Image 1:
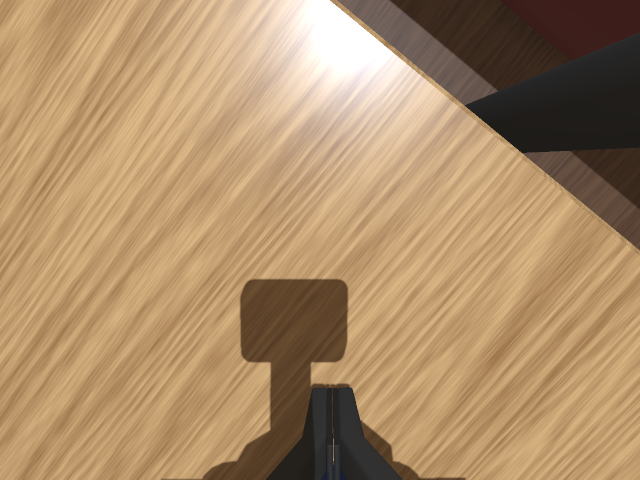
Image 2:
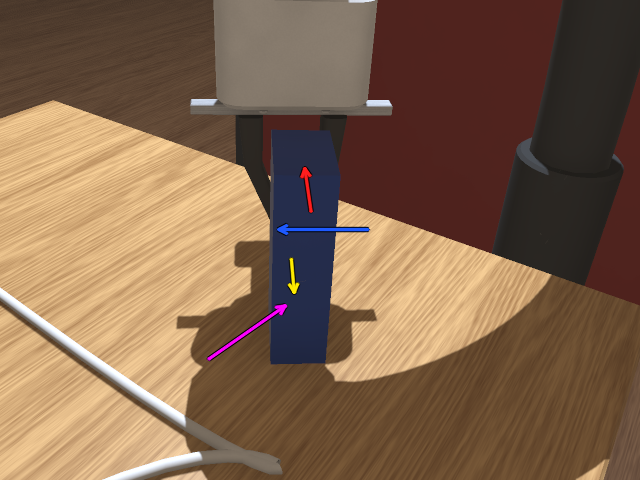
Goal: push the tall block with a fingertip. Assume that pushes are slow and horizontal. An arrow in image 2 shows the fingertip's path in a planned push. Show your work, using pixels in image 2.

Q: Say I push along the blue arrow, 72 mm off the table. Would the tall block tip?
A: Center of mass: (299, 250)
Path: (367, 229) to (278, 229)
The push is 72 mm up, and the edge of the base is 15 mm past the center of mass.
Tipping takes table friction over about 0.2, and most tables have more.
Answer: Yes.
